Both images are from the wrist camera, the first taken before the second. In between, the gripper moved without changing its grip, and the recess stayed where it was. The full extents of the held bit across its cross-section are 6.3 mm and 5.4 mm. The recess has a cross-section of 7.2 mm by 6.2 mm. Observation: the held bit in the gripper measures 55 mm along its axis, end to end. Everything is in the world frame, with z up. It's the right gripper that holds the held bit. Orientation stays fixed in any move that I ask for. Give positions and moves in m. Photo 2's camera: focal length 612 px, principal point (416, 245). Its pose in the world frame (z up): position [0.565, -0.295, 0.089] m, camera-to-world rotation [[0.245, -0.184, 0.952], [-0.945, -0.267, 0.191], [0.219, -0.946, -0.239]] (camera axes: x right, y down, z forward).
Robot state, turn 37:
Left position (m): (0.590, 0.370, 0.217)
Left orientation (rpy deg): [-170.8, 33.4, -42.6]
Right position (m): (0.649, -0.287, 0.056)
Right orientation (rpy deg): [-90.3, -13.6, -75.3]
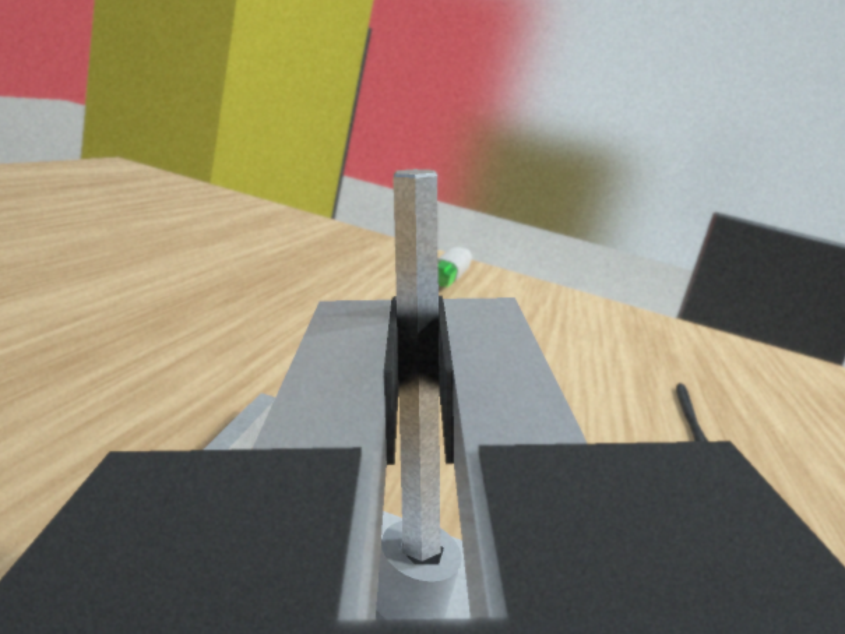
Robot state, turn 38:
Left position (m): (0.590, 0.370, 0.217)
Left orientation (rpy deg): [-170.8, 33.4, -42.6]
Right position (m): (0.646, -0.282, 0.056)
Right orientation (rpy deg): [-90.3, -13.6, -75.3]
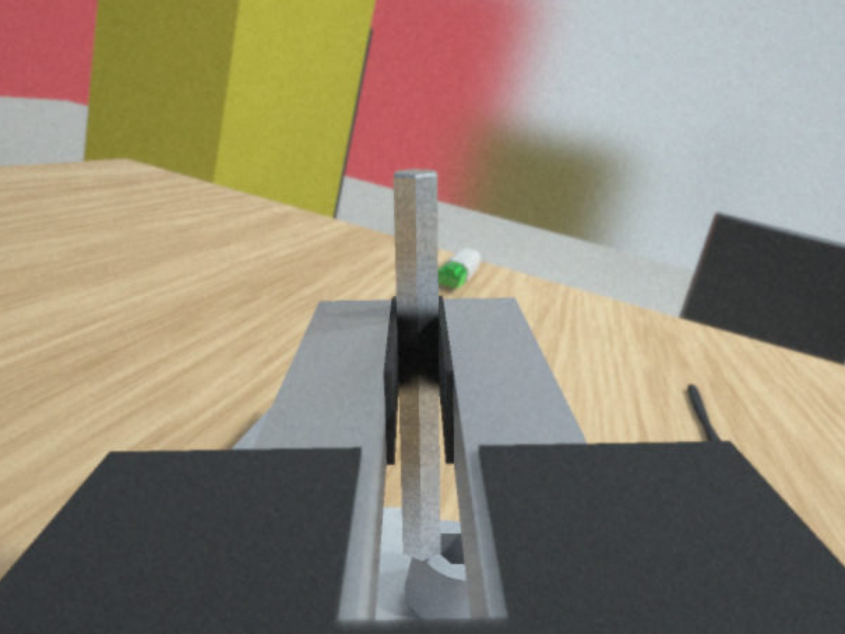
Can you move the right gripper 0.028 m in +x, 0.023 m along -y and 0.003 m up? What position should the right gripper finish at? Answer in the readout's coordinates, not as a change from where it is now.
(0.674, -0.305, 0.059)
